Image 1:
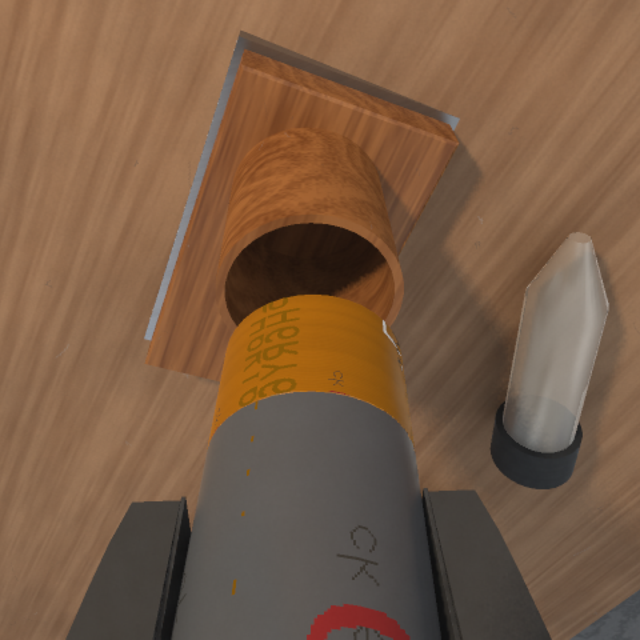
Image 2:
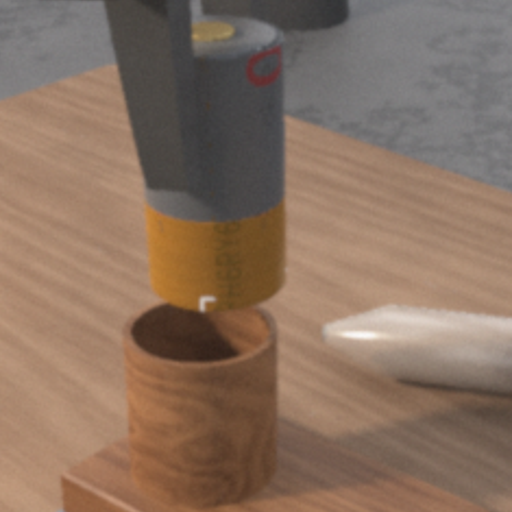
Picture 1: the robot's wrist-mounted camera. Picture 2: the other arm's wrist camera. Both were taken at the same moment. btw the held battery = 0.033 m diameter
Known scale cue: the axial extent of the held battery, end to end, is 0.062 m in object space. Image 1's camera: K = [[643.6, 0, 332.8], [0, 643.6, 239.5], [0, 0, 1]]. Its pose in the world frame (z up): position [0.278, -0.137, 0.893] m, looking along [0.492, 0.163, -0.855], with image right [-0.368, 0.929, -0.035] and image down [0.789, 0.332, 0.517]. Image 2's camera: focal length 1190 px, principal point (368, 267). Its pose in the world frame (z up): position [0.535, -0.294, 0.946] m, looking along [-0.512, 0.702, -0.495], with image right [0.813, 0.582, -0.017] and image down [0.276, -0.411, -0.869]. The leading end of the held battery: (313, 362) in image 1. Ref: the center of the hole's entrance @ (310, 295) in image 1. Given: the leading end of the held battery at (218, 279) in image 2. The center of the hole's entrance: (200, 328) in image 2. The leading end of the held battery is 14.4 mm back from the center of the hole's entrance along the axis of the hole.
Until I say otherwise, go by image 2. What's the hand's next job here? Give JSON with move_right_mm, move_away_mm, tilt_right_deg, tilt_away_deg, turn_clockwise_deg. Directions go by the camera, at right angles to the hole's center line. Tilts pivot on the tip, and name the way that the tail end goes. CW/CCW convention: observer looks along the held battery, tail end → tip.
{"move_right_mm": -4.7, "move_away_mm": 1.5, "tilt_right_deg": 1, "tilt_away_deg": 2, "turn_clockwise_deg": 0}

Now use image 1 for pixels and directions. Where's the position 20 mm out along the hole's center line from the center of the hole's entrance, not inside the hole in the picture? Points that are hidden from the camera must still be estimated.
(312, 365)

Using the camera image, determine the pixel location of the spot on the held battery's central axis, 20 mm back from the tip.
(311, 449)

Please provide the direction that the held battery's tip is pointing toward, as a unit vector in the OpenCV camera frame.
[-0.01, -0.54, 0.84]

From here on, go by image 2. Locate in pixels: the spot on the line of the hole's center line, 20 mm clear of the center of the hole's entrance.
(198, 255)

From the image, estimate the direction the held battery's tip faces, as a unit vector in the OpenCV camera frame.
[-0.02, 0.89, 0.46]

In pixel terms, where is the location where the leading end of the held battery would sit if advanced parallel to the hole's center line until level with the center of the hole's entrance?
(219, 330)

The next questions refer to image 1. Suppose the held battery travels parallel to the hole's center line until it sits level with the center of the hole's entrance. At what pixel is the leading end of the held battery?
(312, 313)
